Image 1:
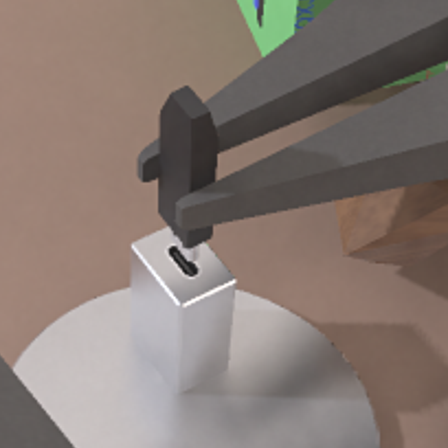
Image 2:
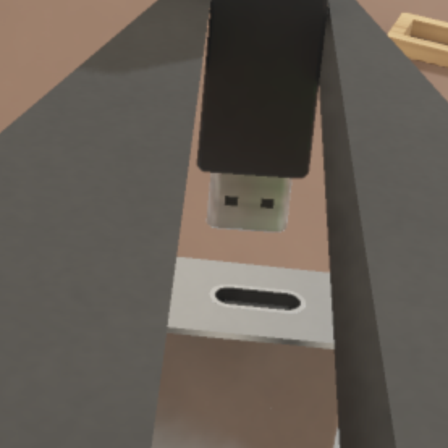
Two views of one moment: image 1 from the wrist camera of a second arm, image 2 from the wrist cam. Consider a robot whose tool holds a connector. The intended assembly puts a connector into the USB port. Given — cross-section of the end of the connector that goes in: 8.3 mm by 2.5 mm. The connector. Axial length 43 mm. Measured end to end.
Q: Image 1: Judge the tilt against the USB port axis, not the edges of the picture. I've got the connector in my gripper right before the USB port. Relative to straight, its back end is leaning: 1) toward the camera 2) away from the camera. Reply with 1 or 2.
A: 1
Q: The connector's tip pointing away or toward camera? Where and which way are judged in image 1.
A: away
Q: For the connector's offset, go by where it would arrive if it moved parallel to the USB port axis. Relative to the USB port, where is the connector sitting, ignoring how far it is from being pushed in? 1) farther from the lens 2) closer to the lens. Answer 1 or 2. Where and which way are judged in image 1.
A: 2
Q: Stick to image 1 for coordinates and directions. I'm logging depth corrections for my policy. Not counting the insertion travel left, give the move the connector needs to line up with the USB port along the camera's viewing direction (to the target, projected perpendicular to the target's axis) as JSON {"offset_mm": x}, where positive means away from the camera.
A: {"offset_mm": 2.7}
